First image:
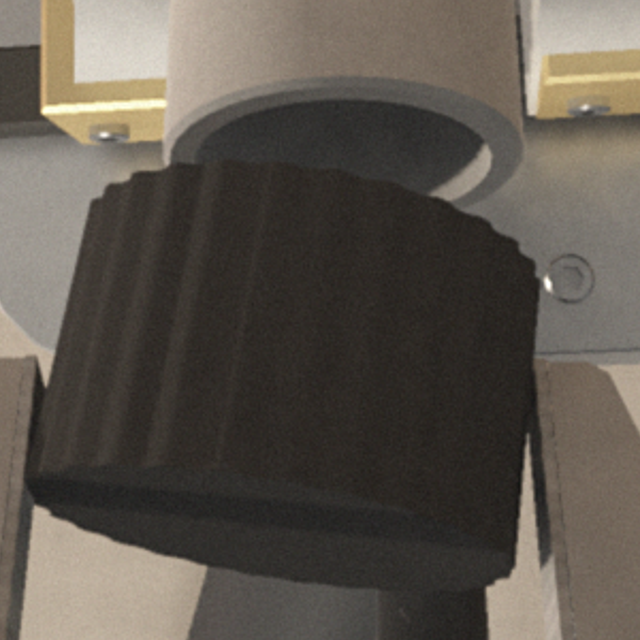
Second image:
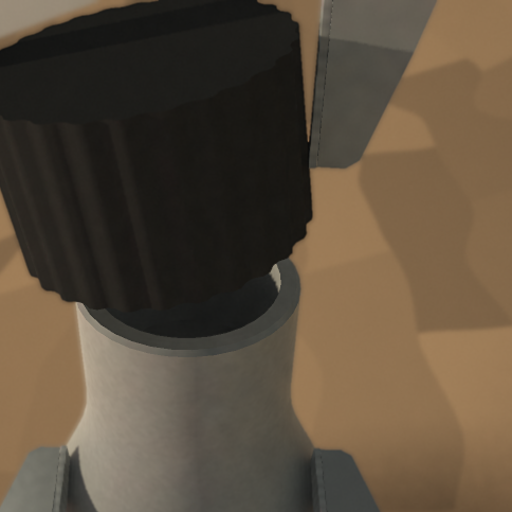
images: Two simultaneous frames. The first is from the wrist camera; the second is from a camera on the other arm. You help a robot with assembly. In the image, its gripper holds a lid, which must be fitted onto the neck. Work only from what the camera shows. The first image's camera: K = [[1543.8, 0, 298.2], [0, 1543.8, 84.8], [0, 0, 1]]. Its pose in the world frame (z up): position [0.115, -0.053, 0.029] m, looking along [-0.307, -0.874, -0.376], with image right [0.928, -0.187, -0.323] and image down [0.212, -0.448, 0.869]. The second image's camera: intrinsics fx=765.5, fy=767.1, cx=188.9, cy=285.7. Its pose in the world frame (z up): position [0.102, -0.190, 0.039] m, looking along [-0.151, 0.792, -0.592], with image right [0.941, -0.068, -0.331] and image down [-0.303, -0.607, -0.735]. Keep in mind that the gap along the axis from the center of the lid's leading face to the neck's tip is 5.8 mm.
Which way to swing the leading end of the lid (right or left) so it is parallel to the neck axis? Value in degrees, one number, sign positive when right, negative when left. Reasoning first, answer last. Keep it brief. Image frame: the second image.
Leading end at (166, 220)
10 mm back along its center line: (144, 114)
If it were straight, that would be at (163, 114)
The difference has a component of 18.6 px left
At about 12.57 px/mm, that's 18.6 / 12.57 = 1.5 mm
Its back end leans asin(1.5 / 10) = 9° that way, so its leading end points right
Answer: -9

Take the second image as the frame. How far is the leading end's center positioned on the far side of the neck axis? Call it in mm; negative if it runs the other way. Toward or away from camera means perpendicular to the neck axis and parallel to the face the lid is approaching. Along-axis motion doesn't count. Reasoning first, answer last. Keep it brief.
The second image: leading end at (166, 220), neck at (187, 276)
The first image: leading end at (311, 259), neck at (342, 165)
Let g be the gap along the axis, d the offset away from the second image's camera, and s the offset to the right in the second image
s ≈ -1.8 mm
In the second image it looks 4.9 mm out along the axis: 0.8 g + 0.6 d + 0.01 s = 4.9
In the first image it looks 5.2 mm out along the axis: 0.91 g - 0.41 d - 0.05 s = 5.2
Solving: g = 5.8 mm, d = 0.4 mm
Answer: 0.4

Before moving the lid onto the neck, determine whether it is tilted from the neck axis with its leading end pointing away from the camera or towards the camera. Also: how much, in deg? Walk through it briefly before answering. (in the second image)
Leading end at (166, 220)
10 mm back along its center line: (144, 114)
If it were straight, that would be at (163, 114)
The difference has a component of 1.4 px away from the camera
At about 5.42 px/mm, that's 1.4 / 5.42 = 0.3 mm
Its back end leans asin(0.3 / 10) = 2° that way, so its leading end points towards the camera
Answer: towards, 2°

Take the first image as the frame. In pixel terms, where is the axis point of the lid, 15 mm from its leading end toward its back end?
(267, 530)

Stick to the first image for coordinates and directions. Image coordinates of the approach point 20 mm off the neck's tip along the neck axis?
(346, 518)

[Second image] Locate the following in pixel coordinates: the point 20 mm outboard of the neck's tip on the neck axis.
(185, 64)

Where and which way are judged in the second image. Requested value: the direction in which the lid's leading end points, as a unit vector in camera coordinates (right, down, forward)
[0.16, 0.80, 0.58]

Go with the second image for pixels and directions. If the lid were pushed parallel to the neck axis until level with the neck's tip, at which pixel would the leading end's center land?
(168, 274)

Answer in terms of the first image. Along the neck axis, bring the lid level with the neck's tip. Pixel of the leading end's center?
(311, 163)

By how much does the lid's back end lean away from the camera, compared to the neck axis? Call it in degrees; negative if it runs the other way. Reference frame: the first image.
0
